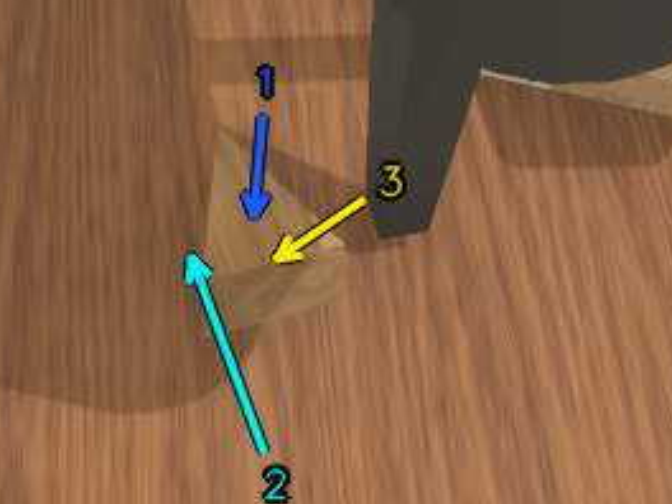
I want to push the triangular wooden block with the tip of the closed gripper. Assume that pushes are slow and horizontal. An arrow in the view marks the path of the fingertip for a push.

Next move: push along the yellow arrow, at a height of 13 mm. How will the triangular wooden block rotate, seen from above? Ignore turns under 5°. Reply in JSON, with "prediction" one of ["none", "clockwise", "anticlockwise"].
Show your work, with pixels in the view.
The push goes from [362, 200] to [277, 258].
In the view, it goes mostly left.
The center of mass is at [253, 245].
The push's line passes below the center of mass.
Pushing left, below the center of mass, turns it clockwise.
Answer: {"prediction": "clockwise"}
